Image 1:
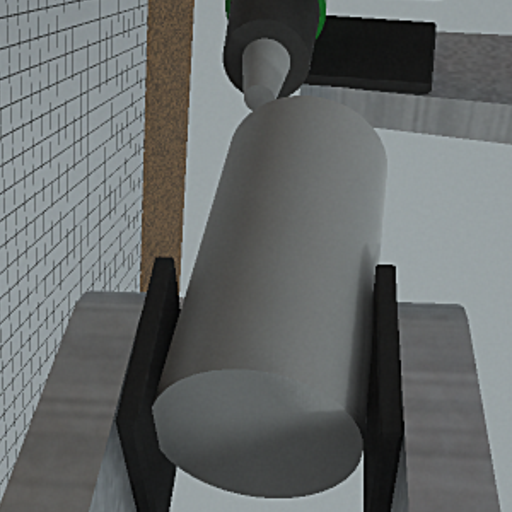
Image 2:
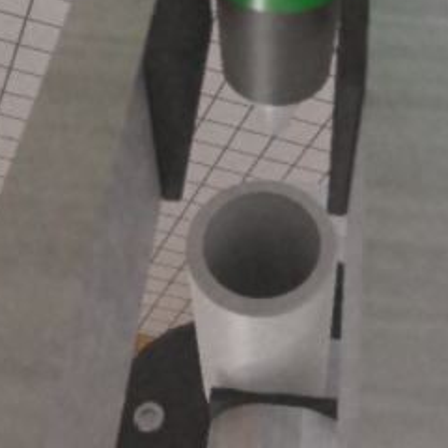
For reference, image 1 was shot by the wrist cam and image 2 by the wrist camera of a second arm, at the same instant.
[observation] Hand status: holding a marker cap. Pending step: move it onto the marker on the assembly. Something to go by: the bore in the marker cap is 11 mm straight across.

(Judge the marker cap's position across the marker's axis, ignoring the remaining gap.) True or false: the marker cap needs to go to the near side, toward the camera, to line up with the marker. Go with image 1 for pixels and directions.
False
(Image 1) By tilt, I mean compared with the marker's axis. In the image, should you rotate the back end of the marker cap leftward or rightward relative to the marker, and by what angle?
Rightward, 3°
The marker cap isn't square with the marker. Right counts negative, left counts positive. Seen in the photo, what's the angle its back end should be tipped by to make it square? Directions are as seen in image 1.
-3°
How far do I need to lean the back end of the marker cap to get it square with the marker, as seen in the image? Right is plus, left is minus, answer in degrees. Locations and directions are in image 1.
3°
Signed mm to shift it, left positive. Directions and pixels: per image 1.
5.3 mm
